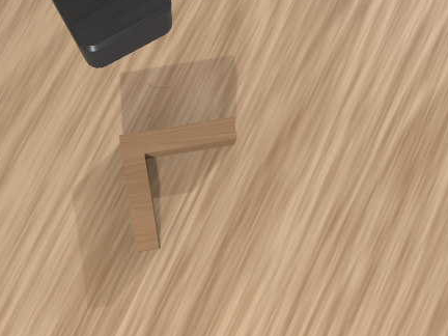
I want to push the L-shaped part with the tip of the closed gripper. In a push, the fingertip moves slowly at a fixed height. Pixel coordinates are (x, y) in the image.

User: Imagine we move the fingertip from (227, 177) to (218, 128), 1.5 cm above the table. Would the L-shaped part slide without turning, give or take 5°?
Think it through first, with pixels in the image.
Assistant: In the image, it goes mostly up.
The center of mass is at (162, 168).
The push's line passes right of the center of mass.
Pushing up, right of the center of mass, turns it counterclockwise.
Answer: No
